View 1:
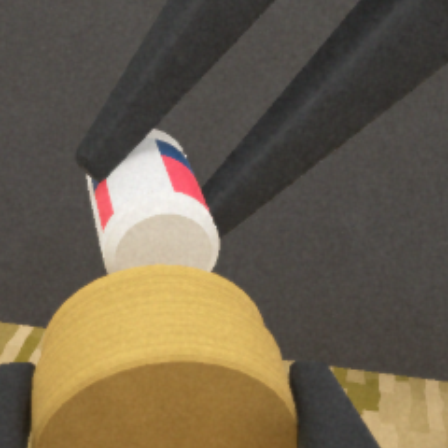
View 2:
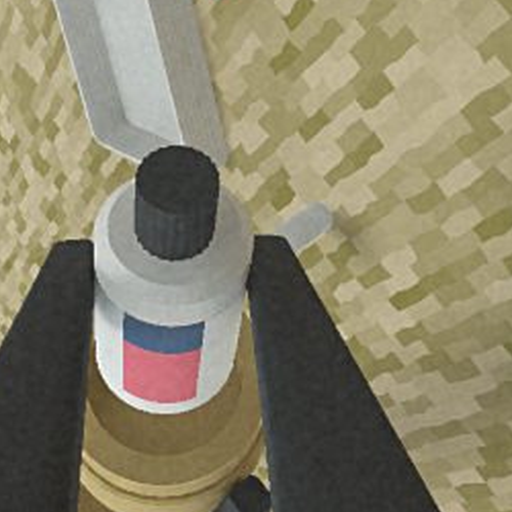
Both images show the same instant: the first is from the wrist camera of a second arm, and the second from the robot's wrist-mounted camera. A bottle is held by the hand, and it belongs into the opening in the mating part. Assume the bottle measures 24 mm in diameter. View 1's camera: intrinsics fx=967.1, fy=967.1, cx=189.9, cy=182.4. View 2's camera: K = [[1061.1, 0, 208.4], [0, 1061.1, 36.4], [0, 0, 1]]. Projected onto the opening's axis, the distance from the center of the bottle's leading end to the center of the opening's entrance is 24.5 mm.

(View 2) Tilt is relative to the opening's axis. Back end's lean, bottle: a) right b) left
a
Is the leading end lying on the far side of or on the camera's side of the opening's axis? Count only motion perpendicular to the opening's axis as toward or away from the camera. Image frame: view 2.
camera's side
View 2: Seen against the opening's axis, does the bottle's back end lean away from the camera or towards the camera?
away
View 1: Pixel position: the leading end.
(163, 256)
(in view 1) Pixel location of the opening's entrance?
(154, 351)
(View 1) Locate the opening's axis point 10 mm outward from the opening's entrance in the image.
(150, 314)
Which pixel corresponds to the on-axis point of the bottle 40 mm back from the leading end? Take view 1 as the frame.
(136, 167)
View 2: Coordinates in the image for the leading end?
(165, 352)
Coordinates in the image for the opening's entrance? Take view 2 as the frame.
(164, 374)
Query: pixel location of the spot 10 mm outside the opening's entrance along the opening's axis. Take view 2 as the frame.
(163, 356)
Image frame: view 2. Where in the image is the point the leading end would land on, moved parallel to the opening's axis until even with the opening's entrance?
(166, 398)
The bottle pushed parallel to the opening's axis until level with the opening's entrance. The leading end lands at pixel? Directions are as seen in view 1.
(176, 340)
